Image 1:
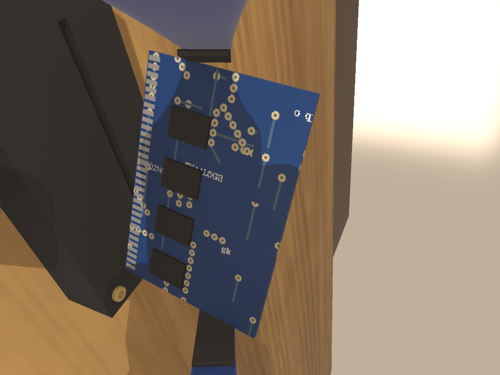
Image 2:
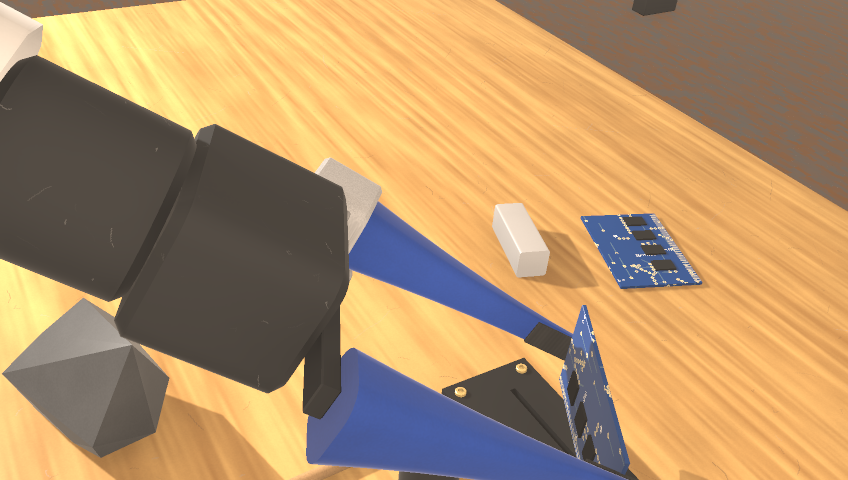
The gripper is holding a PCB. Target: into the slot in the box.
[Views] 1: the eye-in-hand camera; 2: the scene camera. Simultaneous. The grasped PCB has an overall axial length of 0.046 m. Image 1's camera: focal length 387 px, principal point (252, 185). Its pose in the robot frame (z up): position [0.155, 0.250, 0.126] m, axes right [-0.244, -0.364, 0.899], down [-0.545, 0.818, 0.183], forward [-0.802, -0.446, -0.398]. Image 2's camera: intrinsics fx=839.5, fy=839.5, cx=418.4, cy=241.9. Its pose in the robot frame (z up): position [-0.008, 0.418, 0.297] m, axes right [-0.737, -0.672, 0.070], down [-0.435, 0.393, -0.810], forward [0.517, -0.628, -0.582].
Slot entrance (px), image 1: (114, 144)
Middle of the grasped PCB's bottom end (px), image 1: (137, 170)
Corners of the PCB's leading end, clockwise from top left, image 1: (147, 54), (152, 55), (128, 263), (125, 265)
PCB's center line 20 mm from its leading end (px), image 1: (195, 193)
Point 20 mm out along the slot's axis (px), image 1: (173, 155)
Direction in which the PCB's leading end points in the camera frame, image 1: [-0.87, -0.33, 0.36]
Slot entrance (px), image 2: (562, 445)
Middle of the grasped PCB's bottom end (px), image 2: (577, 450)
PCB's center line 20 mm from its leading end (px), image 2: (588, 420)
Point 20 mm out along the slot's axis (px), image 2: (571, 409)
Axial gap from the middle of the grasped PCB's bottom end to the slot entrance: 5.0 mm
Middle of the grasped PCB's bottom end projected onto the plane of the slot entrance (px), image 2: (574, 459)
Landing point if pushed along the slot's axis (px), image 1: (123, 167)
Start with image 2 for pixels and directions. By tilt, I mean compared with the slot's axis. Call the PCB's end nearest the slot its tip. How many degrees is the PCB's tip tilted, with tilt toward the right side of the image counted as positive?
-2.8°
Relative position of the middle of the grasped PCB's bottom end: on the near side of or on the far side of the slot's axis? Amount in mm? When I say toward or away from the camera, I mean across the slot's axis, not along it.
5.1 mm to the near side
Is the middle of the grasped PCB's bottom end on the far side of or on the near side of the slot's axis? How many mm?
5.1 mm to the near side
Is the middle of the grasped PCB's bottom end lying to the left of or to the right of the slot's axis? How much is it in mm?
5.9 mm right
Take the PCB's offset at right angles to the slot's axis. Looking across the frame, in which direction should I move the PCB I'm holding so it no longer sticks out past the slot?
To the left.
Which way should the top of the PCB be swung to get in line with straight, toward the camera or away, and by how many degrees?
Away from the camera, 8.2°
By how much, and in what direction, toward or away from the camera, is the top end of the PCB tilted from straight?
8.2° toward the camera
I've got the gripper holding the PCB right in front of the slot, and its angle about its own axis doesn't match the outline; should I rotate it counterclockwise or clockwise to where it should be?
Rotate it 25.8° counterclockwise.
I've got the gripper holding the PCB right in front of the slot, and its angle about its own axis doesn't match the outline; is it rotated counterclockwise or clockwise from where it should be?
It's rotated 25.8° clockwise from where it should be.
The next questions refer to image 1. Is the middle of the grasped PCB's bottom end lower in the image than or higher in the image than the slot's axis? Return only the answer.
Lower
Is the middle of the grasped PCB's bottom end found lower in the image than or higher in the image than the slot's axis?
Lower
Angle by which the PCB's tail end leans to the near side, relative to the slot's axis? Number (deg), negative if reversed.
-1.9
